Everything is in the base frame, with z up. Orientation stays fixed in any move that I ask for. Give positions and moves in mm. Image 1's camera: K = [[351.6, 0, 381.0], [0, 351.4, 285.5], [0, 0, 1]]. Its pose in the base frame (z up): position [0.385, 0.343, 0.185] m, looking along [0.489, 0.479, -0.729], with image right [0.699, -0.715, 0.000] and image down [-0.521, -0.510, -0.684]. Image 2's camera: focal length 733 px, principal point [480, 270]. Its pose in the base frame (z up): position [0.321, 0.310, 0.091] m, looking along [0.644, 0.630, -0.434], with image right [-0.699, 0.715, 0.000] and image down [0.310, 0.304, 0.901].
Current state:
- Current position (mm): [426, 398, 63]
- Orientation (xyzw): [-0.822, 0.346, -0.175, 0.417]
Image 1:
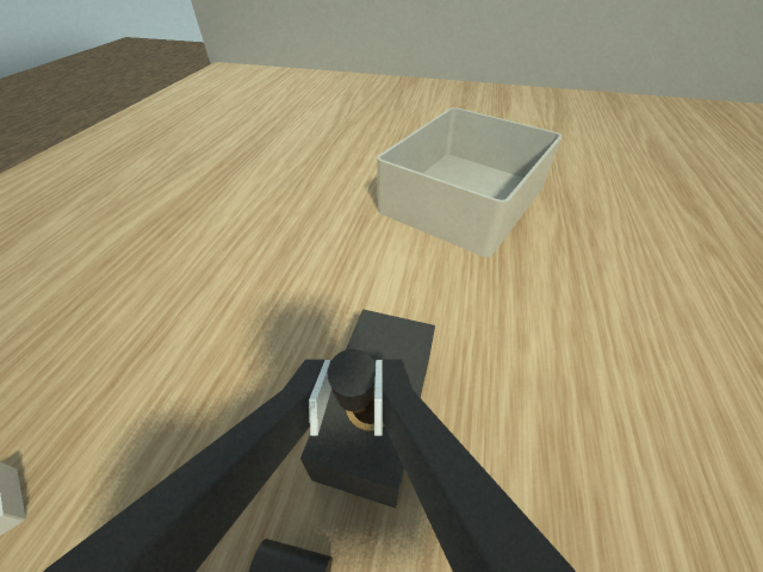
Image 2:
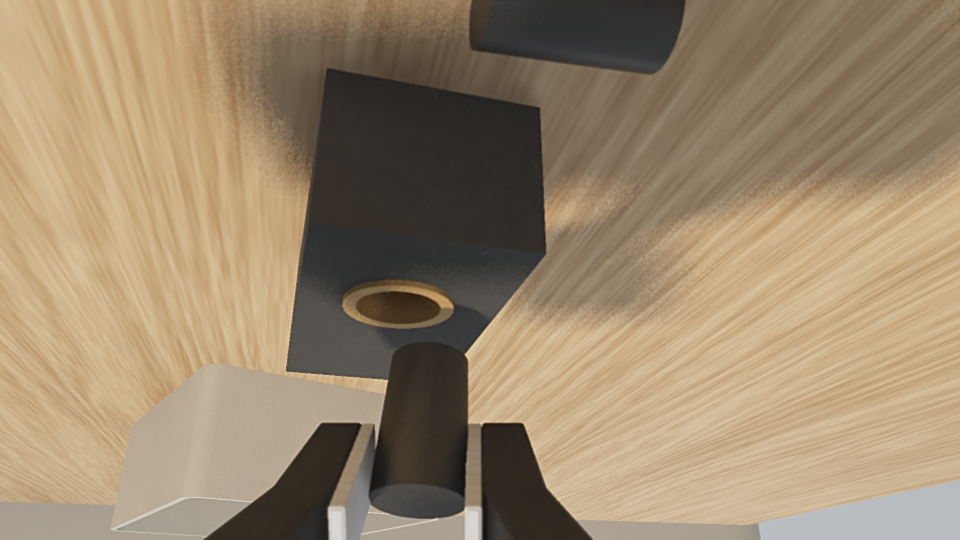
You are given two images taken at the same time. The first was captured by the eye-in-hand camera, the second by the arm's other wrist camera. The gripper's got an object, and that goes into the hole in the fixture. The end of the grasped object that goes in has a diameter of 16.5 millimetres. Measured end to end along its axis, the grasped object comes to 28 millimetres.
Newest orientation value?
[-0.822, 0.346, -0.175, 0.417]
